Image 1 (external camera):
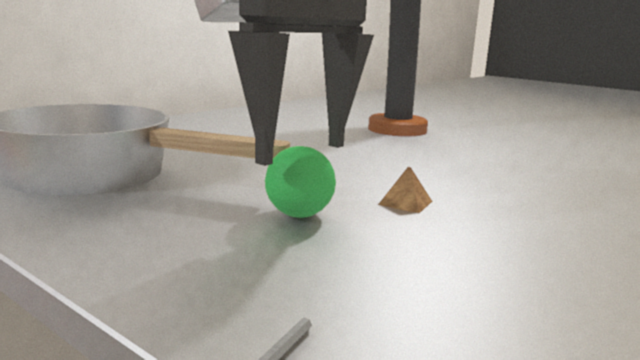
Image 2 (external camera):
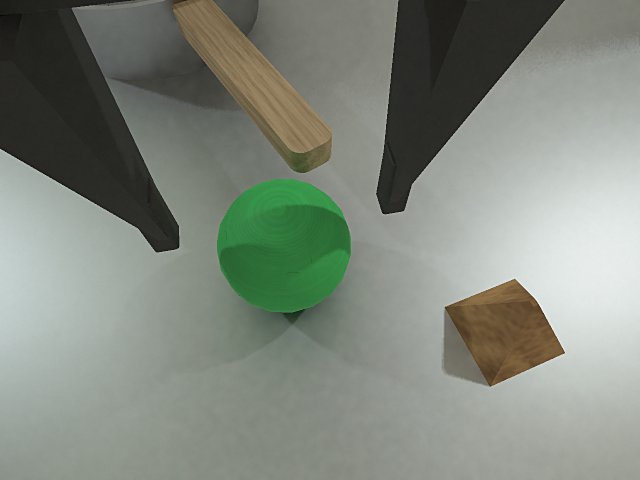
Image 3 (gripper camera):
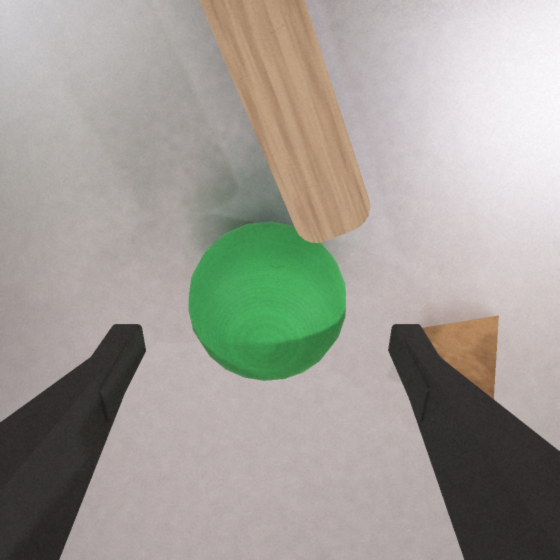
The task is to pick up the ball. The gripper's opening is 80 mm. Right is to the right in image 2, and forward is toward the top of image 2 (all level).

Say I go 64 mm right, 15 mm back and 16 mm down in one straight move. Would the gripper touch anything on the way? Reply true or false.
true
